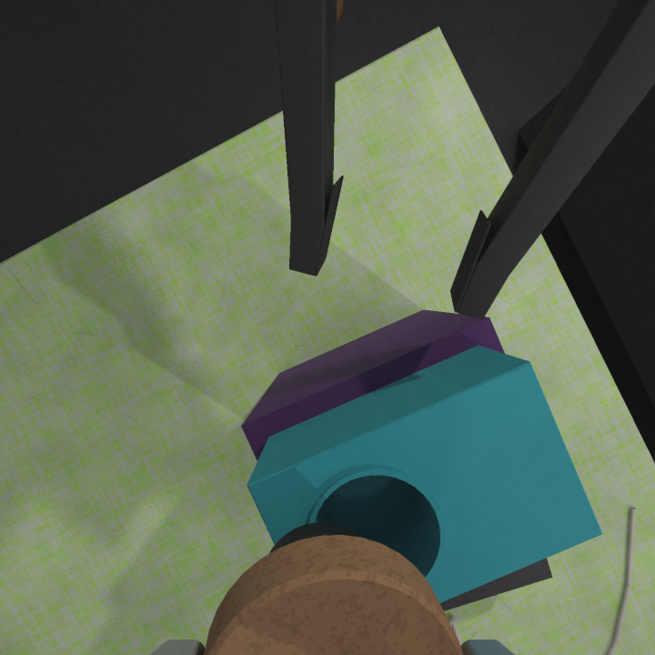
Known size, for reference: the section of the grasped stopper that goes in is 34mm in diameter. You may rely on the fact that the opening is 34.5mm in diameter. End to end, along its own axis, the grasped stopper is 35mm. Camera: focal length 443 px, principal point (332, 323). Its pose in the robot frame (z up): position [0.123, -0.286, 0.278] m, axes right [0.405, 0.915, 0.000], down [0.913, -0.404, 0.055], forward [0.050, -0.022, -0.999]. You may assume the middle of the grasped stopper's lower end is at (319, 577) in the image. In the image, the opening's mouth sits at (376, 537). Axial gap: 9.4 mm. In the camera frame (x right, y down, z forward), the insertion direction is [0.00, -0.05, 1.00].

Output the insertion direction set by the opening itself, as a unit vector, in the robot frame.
[0.00, 0.00, -1.00]
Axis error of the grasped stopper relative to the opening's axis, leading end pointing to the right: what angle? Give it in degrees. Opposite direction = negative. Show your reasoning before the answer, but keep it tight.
Leading end at (319, 577)
20 mm back along its center line: (327, 639)
If it were straight, that would be at (316, 639)
The difference has a component of 10.6 px to the right
At about 4.91 px/mm, that's 10.6 / 4.91 = 2.2 mm
Its tail end leans asin(2.2 / 20) = 6° that way, so its leading end points to the left
Answer: -6
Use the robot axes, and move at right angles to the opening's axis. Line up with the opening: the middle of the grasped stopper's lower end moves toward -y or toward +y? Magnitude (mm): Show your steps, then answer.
Move to the right ≈ 15.4 mm, along [0.34, 0.94, 0.00]
Move away from the viewer ≈ -4.0 mm, along [0.94, -0.34, 0.00]
y: 15.4 × 0.94 + -4.0 × -0.34 = 15.8 mm
Answer: +y, 15.8 mm
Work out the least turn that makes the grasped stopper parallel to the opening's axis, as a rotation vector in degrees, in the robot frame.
[6, -3, 0]
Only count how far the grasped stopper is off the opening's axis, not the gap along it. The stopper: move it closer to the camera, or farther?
Closer
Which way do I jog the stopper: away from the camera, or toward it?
toward
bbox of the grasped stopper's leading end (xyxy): [261, 522, 375, 632]
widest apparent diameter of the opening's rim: 128 px
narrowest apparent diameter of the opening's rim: 123 px
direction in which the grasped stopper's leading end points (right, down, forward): [-0.11, -0.06, 0.99]
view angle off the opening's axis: 29 deg
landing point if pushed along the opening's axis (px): (320, 555)
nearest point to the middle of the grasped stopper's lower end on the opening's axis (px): (380, 558)
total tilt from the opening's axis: 6 deg
